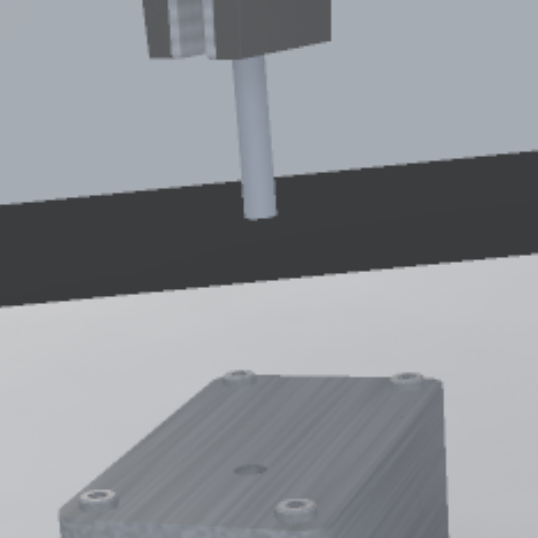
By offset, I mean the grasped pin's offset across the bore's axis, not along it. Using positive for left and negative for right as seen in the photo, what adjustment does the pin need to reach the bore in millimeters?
+4 mm

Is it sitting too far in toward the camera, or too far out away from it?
Too far out away from it

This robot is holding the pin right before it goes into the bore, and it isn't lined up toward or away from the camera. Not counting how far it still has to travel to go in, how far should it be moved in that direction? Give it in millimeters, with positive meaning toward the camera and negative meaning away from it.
+4 mm

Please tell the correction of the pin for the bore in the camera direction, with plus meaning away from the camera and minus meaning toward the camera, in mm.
-4 mm
